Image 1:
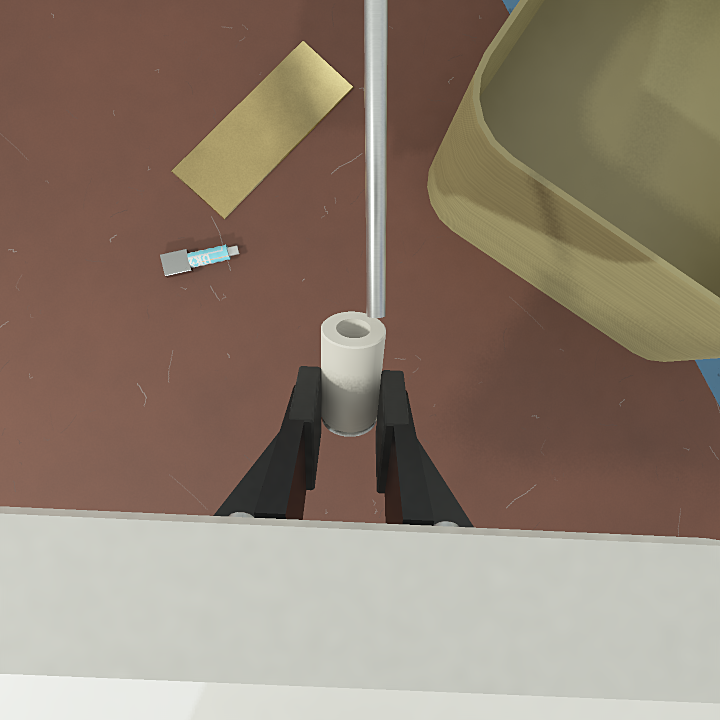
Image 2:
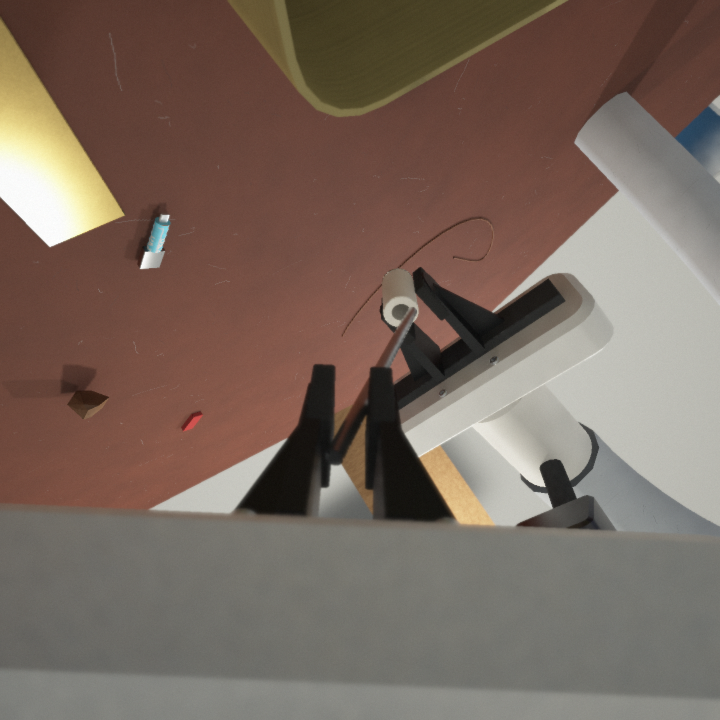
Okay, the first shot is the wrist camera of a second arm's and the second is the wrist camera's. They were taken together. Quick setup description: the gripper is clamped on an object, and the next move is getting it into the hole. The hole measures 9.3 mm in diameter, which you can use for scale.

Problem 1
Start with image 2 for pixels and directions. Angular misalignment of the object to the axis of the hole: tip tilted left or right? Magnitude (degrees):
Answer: right, 13°
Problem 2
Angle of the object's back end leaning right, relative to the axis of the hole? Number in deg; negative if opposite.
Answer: -13
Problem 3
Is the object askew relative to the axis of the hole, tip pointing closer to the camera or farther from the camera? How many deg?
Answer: farther, 13°
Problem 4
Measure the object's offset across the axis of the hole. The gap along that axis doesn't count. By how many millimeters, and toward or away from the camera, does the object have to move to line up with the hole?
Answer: 2.1 mm away from the camera.
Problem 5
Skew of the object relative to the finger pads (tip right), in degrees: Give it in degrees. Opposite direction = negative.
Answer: 15
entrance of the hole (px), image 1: (353, 328)
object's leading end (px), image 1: (376, 315)
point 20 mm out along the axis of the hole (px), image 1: (356, 258)
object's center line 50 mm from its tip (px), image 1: (375, 92)
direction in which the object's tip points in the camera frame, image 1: [0.02, 0.94, 0.35]
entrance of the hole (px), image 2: (401, 312)
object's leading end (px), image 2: (412, 311)
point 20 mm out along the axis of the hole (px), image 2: (403, 333)
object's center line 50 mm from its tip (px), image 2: (390, 352)
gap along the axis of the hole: 4.9 mm
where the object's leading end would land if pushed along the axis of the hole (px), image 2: (411, 306)
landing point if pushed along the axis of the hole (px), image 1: (374, 331)
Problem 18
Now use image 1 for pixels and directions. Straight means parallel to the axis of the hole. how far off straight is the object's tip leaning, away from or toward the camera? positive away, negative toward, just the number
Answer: -18°
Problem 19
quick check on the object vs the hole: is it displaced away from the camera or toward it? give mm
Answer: toward the camera, 0.9 mm
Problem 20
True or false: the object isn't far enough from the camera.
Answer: True
